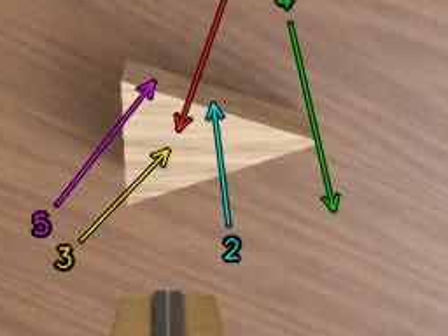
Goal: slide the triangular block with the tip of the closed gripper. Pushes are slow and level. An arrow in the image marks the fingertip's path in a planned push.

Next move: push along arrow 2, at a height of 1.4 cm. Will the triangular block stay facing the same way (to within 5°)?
No
